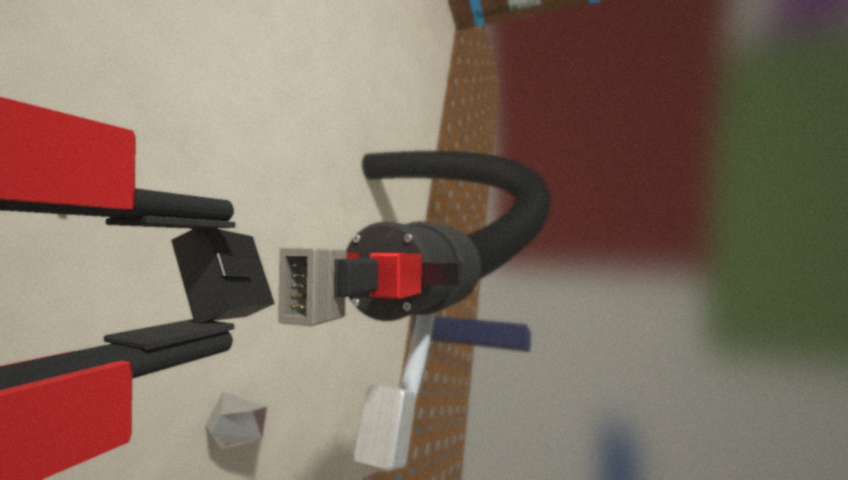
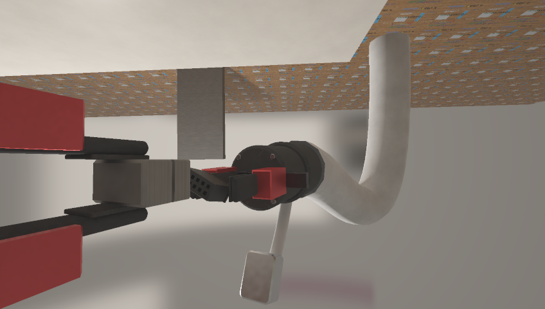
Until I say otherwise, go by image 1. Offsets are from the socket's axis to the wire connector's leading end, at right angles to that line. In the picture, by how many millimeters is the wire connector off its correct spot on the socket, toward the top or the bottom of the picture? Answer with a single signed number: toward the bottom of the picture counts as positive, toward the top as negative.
-5 mm

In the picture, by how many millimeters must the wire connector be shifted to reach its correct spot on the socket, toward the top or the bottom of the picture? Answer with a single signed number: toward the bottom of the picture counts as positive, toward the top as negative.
+5 mm

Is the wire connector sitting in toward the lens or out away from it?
in

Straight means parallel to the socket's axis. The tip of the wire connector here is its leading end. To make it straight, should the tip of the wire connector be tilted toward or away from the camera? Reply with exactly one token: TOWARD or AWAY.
TOWARD

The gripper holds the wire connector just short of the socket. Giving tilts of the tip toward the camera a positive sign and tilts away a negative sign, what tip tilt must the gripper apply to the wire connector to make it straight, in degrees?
+10.8°

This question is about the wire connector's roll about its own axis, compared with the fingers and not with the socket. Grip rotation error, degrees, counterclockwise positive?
+24.3°

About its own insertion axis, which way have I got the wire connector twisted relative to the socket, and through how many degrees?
Counterclockwise, through 25.0 degrees.

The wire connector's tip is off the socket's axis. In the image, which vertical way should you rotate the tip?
Up
